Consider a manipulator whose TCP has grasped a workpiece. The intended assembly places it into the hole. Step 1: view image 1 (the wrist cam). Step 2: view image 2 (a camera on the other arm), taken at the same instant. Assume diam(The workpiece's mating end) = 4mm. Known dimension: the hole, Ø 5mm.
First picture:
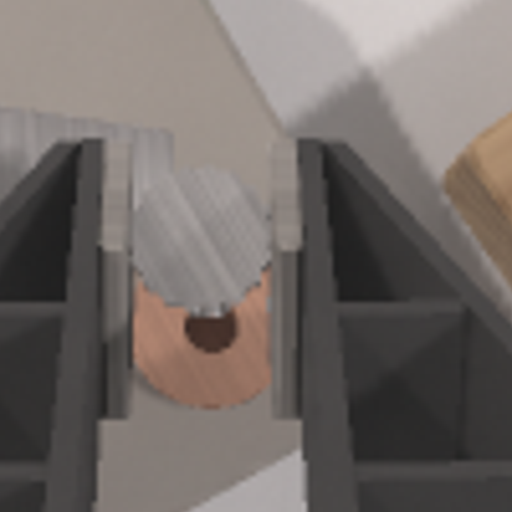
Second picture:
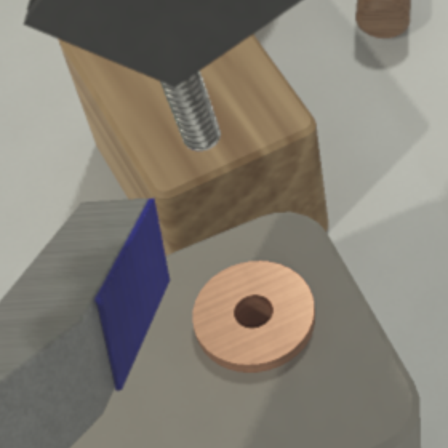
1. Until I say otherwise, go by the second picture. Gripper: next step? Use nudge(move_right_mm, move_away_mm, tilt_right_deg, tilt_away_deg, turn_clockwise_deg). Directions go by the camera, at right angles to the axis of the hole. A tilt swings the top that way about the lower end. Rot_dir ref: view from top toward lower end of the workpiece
nudge(1.0, -0.1, 4, 0, 0)
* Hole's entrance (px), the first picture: [211, 325]
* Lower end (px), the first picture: [210, 293]
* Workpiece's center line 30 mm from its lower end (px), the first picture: [200, 239]
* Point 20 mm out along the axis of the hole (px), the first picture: [212, 315]
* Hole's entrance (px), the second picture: [253, 311]
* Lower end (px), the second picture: [202, 137]
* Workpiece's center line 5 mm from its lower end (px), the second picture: [191, 106]
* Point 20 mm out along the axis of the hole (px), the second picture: [232, 221]
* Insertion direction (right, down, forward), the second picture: [-0.05, 0.57, 0.82]
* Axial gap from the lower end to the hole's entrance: 35.6 mm
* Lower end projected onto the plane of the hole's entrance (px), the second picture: [245, 312]
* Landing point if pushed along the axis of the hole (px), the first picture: [209, 315]

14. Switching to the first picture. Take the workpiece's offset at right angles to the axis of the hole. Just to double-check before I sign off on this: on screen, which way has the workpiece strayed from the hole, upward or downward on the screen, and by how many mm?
Upward, 1.0 mm

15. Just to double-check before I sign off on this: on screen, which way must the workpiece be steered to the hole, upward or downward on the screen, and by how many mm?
Downward, 1.0 mm
